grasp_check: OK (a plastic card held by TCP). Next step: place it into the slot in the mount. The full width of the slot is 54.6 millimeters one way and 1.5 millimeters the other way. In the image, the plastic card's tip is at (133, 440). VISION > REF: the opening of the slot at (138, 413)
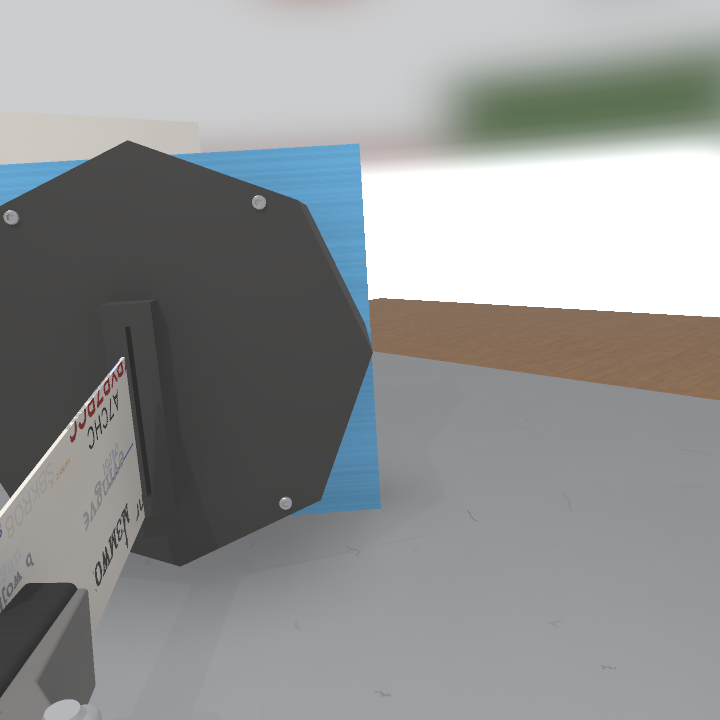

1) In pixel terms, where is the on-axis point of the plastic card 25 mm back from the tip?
(107, 487)

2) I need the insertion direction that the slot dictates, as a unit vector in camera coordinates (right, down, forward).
[-0.04, -0.19, 0.98]

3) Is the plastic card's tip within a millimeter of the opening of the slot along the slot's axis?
no

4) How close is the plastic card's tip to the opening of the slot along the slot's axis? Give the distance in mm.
9 mm

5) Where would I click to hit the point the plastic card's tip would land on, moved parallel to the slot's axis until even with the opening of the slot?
(142, 431)

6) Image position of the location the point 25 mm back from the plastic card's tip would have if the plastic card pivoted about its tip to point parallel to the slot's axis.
(105, 471)

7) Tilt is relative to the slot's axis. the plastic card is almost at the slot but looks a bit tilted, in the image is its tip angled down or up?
its tip is angled up.

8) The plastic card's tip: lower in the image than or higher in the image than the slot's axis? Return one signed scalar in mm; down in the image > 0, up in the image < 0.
6

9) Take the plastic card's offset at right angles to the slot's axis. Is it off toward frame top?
No

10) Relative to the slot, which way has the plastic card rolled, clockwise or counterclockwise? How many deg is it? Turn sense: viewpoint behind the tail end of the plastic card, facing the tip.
4° clockwise

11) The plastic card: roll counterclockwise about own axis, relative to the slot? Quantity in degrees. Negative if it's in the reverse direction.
-4
